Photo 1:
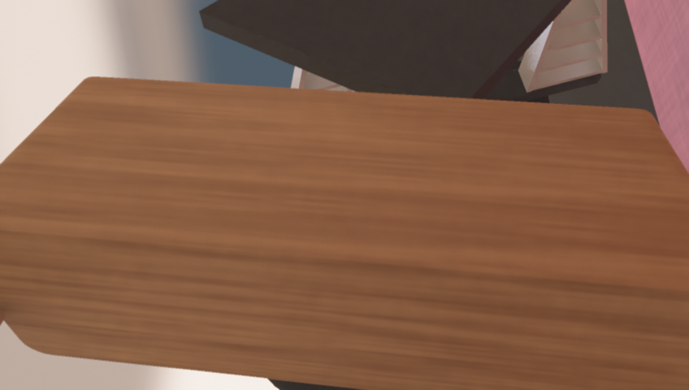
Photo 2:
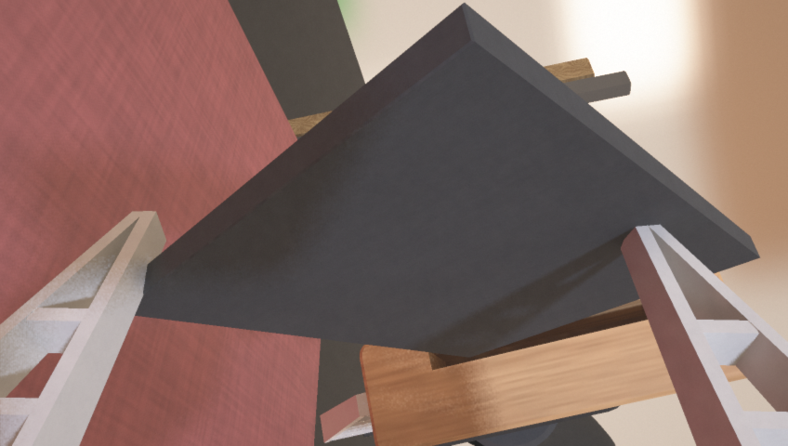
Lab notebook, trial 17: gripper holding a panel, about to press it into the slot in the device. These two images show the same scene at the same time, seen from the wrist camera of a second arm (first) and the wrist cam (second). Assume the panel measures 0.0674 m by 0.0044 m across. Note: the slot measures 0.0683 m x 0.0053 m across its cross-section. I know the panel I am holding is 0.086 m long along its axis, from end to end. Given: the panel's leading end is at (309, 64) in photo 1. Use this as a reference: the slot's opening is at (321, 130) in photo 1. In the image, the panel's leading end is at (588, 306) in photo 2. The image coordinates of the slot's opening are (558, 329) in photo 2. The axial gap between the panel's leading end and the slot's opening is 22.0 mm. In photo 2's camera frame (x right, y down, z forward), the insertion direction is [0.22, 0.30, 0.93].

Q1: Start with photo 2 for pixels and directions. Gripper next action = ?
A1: Tilt the panel's tail end 32 degrees right, pivoting on its leading end. Shift the panel 5.5 mm left and 1.8 mm toward the bottom of the picture. Then push it straight in.

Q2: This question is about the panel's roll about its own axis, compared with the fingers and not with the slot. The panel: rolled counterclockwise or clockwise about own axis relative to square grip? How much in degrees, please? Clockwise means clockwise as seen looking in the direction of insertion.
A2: Counterclockwise, 12 degrees
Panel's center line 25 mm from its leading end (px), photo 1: (378, 12)
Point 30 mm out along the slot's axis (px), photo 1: (341, 51)
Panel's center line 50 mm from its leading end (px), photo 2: (441, 263)
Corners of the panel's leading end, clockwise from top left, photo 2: (466, 340), (750, 236), (760, 257), (470, 357)
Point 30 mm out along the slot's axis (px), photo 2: (565, 309)
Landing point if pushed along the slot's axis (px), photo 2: (580, 321)
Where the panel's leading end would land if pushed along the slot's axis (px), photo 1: (289, 124)
